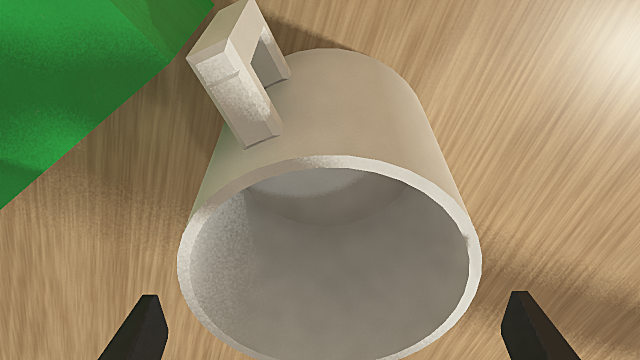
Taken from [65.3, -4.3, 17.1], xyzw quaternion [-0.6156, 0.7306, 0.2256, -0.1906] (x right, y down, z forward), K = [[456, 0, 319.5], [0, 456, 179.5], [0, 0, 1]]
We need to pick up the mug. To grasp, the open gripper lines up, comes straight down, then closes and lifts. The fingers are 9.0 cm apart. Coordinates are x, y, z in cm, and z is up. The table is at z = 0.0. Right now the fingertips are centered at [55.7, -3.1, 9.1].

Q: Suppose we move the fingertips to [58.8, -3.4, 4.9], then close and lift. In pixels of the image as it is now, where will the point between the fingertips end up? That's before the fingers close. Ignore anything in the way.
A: [326, 131]

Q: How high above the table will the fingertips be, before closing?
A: 4.9 cm

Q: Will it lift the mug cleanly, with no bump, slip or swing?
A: Yes
